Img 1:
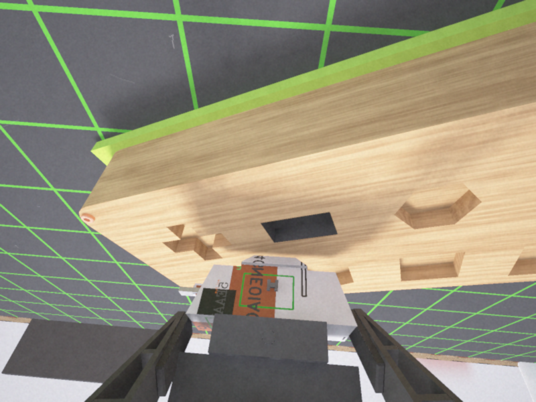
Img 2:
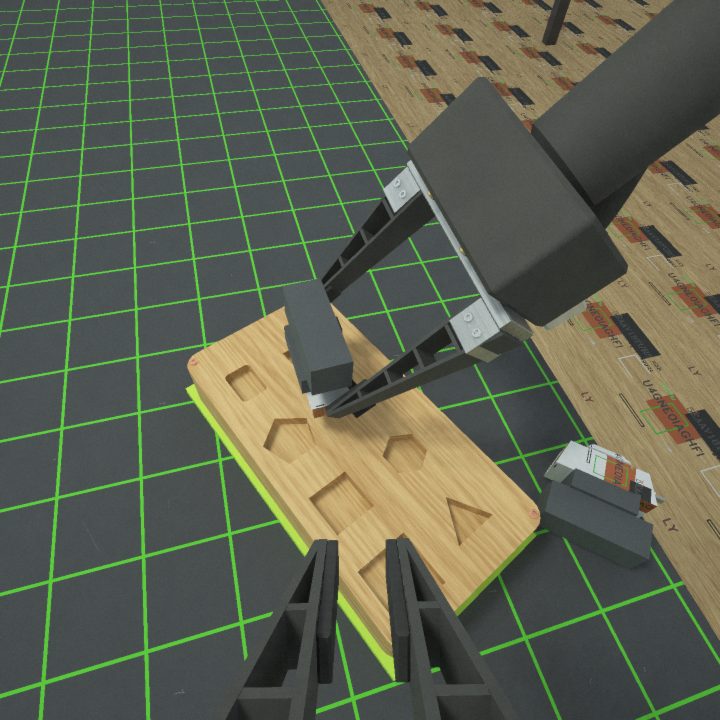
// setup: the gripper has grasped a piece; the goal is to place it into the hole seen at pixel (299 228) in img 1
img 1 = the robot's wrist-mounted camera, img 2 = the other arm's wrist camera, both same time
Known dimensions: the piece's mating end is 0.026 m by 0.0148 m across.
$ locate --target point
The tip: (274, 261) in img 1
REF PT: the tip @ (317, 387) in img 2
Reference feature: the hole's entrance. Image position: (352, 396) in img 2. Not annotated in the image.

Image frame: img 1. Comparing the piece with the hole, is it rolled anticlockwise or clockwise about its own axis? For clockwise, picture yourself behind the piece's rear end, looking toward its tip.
clockwise
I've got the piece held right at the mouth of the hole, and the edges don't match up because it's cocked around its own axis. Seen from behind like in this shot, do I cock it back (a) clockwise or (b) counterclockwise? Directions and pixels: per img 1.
b
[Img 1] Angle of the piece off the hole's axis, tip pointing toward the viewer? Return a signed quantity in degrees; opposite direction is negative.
0
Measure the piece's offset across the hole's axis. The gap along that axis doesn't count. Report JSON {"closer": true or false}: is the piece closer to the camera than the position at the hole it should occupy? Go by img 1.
{"closer": false}
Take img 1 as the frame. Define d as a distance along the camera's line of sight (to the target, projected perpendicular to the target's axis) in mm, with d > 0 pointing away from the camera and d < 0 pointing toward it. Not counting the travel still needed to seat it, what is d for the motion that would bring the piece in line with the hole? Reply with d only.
-19
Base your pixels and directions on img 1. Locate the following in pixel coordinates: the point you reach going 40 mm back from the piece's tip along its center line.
(267, 369)
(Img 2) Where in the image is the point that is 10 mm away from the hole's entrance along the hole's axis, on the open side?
(353, 387)
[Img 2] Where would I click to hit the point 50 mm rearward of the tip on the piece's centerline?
(316, 333)
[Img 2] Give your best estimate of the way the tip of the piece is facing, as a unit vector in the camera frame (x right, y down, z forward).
[-0.05, 0.59, 0.81]
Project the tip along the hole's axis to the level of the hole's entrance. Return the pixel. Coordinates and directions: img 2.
(318, 391)
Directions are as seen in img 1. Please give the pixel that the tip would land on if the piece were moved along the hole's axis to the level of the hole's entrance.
(275, 251)
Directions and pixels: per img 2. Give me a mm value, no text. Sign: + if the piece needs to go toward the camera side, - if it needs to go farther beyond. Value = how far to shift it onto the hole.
3
